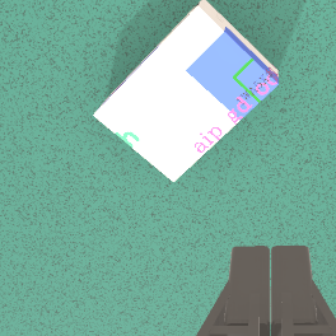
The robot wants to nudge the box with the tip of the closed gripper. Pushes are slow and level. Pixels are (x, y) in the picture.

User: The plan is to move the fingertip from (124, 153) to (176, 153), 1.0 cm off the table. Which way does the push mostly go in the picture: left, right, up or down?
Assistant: right

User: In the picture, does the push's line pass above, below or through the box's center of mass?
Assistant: Below it

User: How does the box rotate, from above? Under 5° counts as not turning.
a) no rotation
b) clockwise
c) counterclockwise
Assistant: c
